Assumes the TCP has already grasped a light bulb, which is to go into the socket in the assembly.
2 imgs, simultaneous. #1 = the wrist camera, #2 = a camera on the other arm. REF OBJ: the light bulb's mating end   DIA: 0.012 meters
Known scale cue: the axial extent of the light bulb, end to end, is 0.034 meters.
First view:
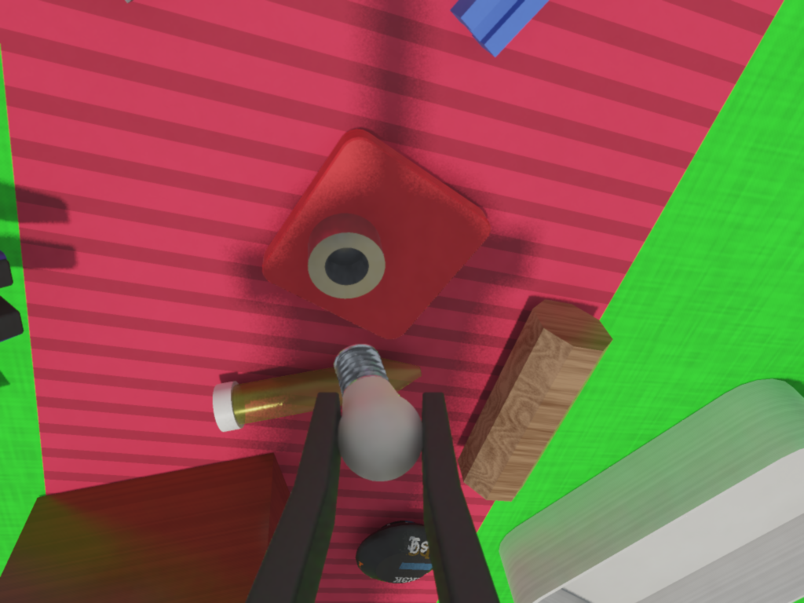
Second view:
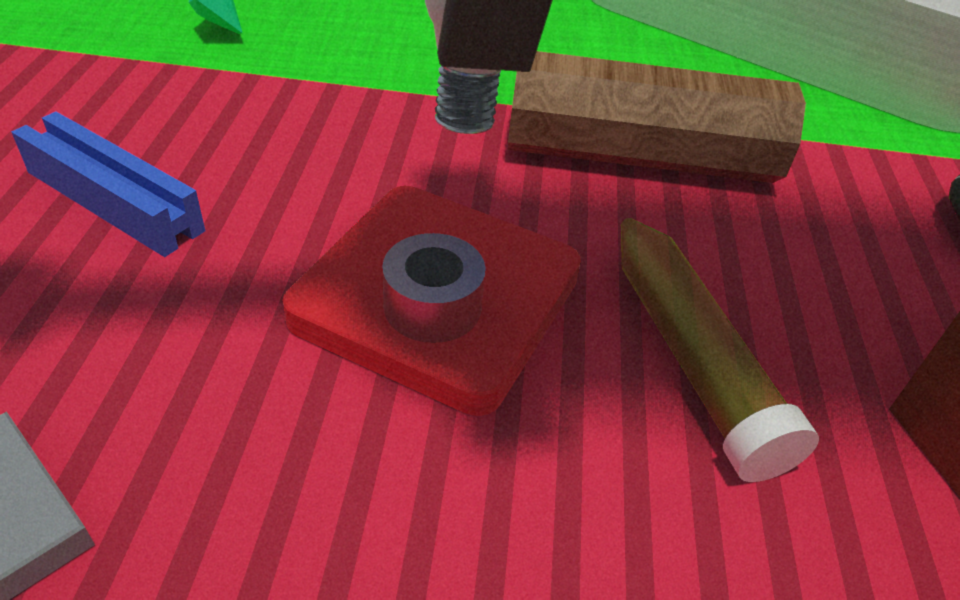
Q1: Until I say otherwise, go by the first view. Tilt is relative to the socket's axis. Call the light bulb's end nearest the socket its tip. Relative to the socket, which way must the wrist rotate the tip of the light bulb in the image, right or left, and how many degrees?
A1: Right, 8 degrees
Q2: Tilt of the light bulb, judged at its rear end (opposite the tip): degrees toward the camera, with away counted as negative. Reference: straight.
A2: -5°
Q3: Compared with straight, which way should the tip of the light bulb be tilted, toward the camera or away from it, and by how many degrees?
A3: Away from the camera, 5°
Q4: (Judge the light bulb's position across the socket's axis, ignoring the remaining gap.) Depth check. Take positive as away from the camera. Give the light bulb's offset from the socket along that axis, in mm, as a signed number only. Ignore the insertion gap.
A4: +4.8
